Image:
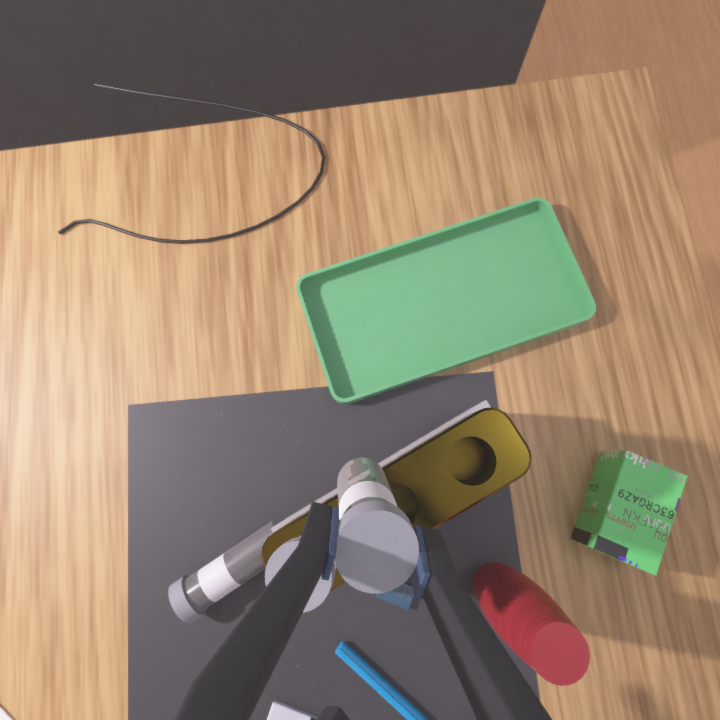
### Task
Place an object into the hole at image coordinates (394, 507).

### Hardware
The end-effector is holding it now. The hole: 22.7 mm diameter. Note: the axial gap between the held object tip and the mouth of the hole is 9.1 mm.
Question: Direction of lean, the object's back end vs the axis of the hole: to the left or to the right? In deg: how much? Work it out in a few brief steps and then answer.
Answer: Tip at x=361, y=480
50 mm back along its center line: x=370, y=521
If it were straight, that would be at x=349, y=491
The difference has a component of 20.9 px to the right
At about 2.77 px/mm, that's 20.9 / 2.77 = 7.5 mm
Its back end leans asin(7.5 / 50) = 9° that way, so its tip points to the left
=> right, 9°
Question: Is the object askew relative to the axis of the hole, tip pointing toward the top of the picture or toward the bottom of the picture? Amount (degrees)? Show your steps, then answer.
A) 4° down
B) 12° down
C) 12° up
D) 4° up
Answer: Tip at x=361, y=480
50 mm back along its center line: x=370, y=521
If it were straight, that would be at x=349, y=491
The difference has a component of 30.4 px toward the bottom of the picture
At about 2.87 px/mm, that's 30.4 / 2.87 = 10.6 mm
Its back end leans asin(10.6 / 50) = 12° that way, so its tip points toward the top of the picture
=> C
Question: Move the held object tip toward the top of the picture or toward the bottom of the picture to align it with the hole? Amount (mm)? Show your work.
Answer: Tip at x=361, y=480, hole at x=394, y=507
Gap along the axis ≈ 9.1 mm
Pushed straight in, it lands at x=363, y=479
Its miss has a component of 27.3 px toward the top of the picture
Scale that way ≈ 2.18 px/mm
Offset = 27.3 / 2.18 = 12.5 mm
=> down, 12.5 mm
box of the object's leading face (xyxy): [340, 459, 382, 502]
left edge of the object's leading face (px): x=339, y=481
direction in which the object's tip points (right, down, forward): [-0.06, -0.06, 1.00]
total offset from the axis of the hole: 19.2 mm
